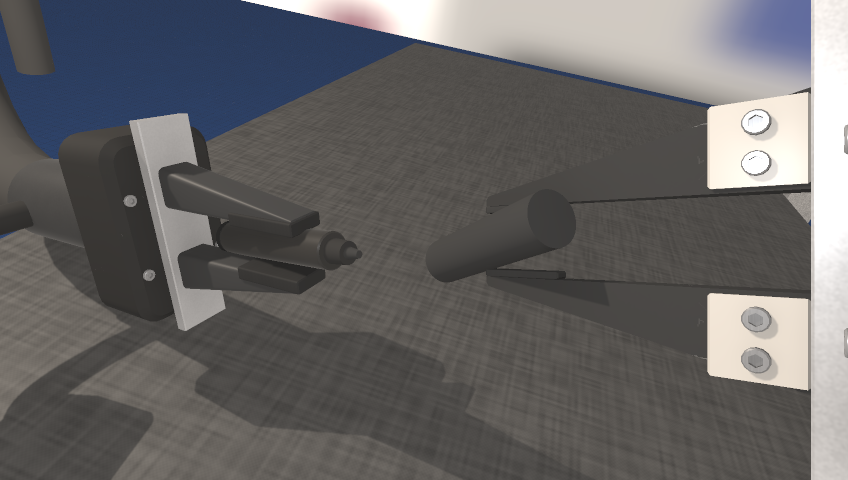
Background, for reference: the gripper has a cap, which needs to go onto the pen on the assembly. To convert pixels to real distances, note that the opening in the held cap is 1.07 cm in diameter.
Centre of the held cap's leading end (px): [444, 261]
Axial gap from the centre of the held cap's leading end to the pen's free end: 29.2 mm

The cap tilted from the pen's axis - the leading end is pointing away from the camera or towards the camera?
Away

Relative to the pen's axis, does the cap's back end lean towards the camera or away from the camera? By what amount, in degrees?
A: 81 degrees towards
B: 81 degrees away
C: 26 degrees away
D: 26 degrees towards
D
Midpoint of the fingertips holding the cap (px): [490, 241]

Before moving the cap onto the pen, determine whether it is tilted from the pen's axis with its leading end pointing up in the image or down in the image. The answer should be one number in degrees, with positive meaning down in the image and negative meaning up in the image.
14

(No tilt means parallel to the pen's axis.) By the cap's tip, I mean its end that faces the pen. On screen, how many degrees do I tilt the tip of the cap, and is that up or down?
14°, up
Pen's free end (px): [359, 254]
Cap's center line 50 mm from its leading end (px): [542, 222]
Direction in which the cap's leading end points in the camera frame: [-0.43, 0.22, 0.88]

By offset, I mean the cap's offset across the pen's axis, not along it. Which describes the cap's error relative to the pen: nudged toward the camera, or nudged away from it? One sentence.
It's nudged away from the camera.

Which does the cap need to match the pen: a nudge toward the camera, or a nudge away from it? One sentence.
It needs a nudge toward the camera.
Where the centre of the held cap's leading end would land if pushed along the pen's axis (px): [381, 252]
